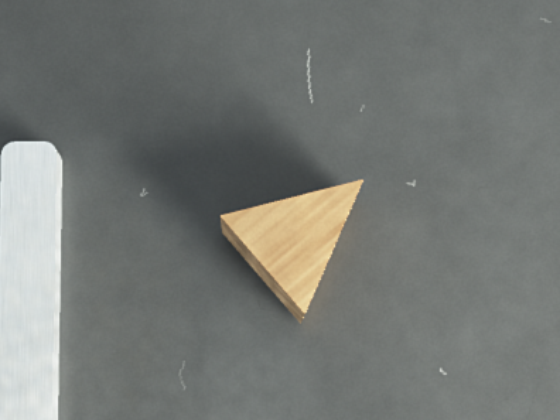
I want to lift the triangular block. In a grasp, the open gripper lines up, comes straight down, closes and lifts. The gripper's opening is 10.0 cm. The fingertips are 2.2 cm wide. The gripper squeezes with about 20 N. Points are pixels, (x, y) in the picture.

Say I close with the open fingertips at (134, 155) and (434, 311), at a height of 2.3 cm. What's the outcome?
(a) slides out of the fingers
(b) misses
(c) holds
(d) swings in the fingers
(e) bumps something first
c
